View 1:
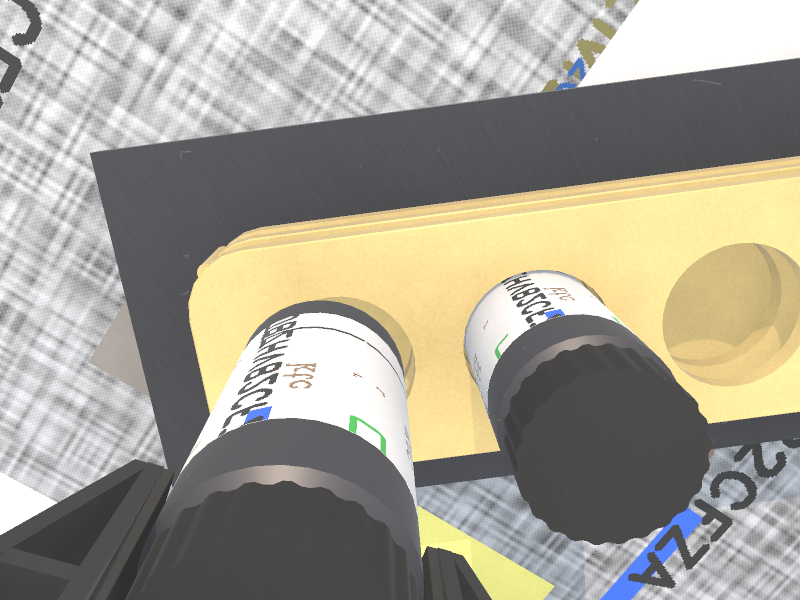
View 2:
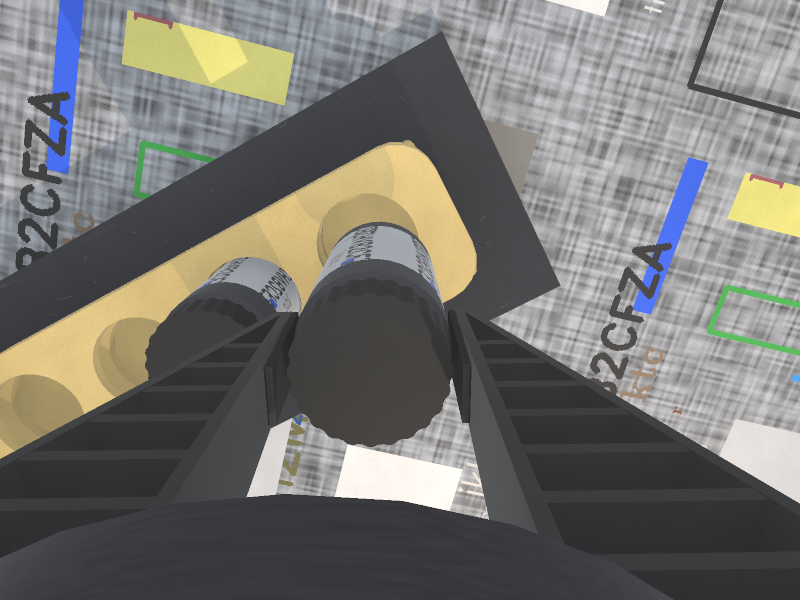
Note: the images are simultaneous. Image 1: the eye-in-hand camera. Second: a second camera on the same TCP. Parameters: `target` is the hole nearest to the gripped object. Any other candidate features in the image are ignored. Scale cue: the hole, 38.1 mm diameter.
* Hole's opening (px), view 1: (340, 368)
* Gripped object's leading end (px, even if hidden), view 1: (322, 375)
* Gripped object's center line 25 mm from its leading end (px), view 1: (313, 426)
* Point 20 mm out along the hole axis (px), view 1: (336, 401)
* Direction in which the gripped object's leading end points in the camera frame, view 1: [-0.03, -0.28, 0.96]
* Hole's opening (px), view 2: (367, 244)
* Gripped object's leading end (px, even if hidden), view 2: (379, 273)
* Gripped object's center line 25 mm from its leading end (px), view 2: (378, 293)
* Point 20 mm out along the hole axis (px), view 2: (365, 256)
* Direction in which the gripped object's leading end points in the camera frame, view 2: [-0.01, -0.28, 0.96]
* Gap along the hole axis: 21 mm
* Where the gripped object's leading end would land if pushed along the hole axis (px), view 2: (381, 259)
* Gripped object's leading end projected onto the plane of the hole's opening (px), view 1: (329, 342)

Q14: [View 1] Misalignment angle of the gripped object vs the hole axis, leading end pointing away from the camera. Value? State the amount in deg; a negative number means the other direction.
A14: 0.0

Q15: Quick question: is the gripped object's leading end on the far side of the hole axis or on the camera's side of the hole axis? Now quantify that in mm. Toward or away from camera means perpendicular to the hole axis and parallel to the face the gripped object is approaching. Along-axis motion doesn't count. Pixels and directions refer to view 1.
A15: 6 mm to the camera's side

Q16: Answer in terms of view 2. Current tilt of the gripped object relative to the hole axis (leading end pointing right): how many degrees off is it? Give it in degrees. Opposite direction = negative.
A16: 0.0
